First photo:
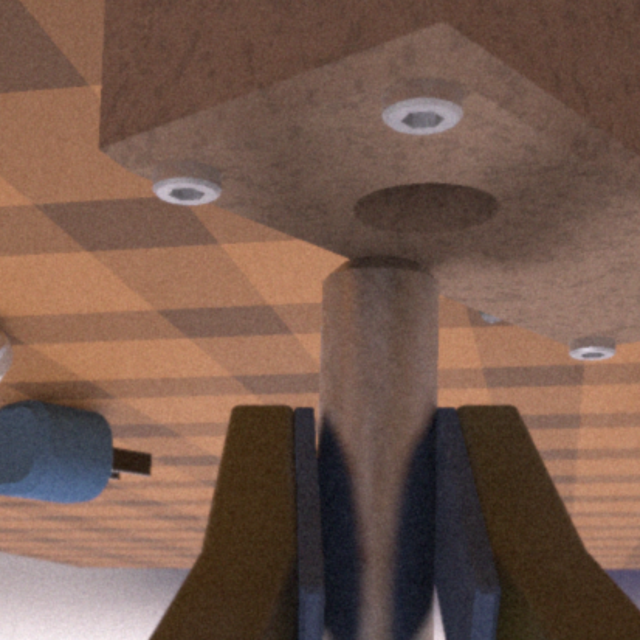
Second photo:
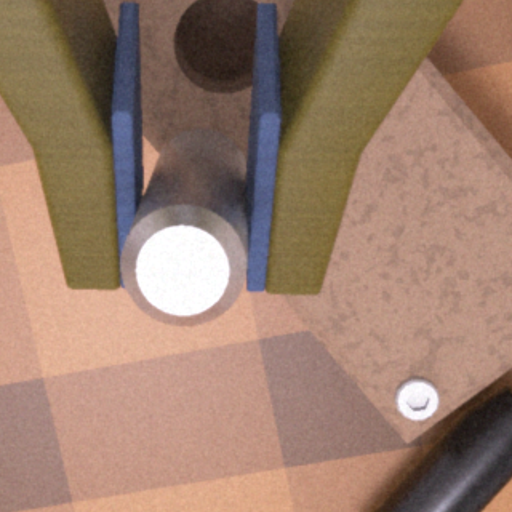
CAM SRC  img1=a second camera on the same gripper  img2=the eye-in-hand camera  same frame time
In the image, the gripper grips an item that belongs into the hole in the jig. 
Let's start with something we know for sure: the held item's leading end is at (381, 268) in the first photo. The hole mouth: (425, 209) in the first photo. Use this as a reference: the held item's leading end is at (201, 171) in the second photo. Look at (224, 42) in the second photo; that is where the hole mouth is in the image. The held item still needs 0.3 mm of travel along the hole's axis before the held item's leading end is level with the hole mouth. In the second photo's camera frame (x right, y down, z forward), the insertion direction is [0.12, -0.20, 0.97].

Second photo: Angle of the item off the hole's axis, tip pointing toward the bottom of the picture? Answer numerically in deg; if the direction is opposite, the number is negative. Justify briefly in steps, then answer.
Tip at (201, 171)
50 mm back along its center line: (184, 262)
If it were straight, that would be at (193, 256)
The difference has a component of 6.2 px toward the bottom of the picture
At about 9.78 px/mm, that's 6.2 / 9.78 = 0.6 mm
Its rear end leans asin(0.6 / 50) = 1° that way, so its tip points toward the top of the picture
So: -1
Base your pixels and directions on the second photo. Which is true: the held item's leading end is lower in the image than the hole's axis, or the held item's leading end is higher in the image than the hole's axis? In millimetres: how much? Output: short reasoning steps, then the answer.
Tip at (201, 171), hole at (224, 42)
Gap along the axis ≈ 0.3 mm
Pushed straight in, it lands at (201, 171)
Its miss has a component of 128.8 px toward the bottom of the picture
Scale that way ≈ 7.36 px/mm
Offset = 128.8 / 7.36 = 17.5 mm
So: 17.5 mm lower
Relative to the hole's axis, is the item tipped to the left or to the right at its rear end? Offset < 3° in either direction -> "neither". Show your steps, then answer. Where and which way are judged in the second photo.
Tip at (201, 171)
50 mm back along its center line: (184, 262)
If it were straight, that would be at (193, 256)
The difference has a component of 9.8 px to the left
At about 10.09 px/mm, that's 9.8 / 10.09 = 1.0 mm
Its rear end leans asin(1.0 / 50) = 1° that way, so its tip points to the right
So: neither
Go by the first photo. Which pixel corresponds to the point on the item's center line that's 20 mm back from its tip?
(376, 454)
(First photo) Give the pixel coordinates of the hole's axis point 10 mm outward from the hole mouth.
(426, 313)
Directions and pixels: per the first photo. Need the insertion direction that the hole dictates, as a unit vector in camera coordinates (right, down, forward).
[0.02, -0.98, 0.17]
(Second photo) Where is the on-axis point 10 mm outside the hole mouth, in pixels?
(224, 48)
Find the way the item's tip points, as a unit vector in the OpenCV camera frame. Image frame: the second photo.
[0.13, -0.21, 0.97]
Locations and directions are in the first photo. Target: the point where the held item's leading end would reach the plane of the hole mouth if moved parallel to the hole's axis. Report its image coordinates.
(381, 265)
